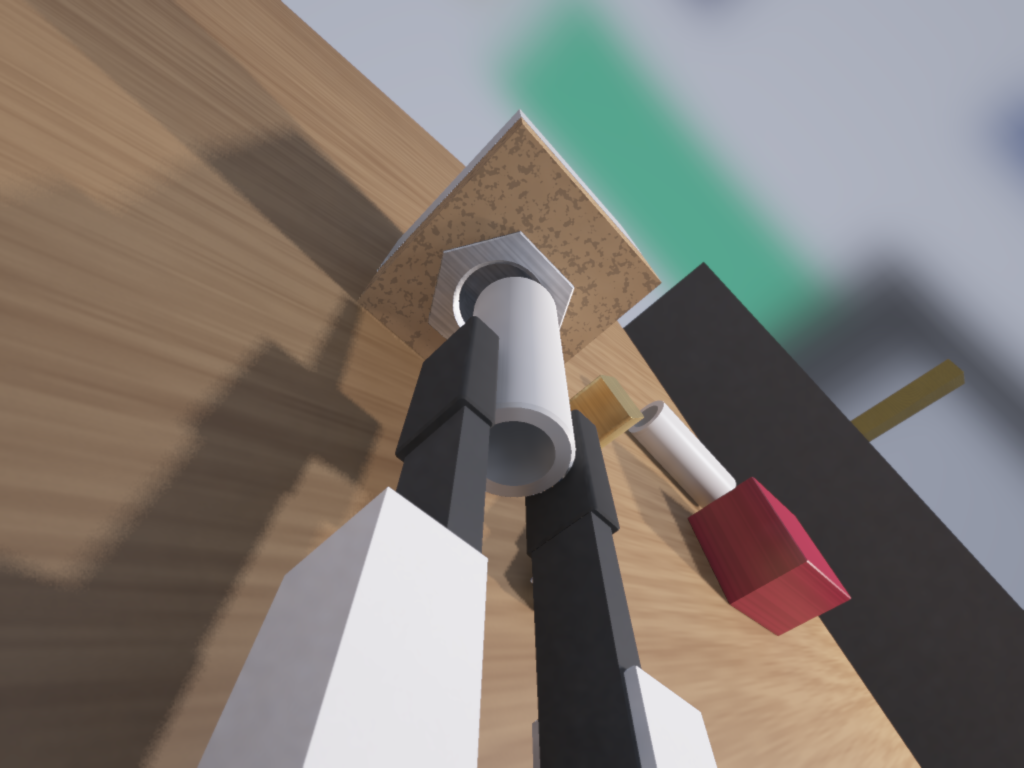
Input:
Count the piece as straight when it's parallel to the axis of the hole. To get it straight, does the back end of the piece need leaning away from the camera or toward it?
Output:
Toward the camera
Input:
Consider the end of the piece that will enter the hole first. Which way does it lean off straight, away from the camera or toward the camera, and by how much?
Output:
Toward the camera, 3°
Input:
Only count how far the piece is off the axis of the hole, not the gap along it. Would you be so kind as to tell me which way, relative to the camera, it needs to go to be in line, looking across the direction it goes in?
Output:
Toward the camera
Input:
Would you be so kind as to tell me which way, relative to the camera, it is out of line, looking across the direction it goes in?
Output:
Away from the camera
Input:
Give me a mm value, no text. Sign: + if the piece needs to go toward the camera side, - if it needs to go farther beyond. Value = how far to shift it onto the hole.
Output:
3
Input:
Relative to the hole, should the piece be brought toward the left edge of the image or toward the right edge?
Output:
It should be brought toward the left edge.
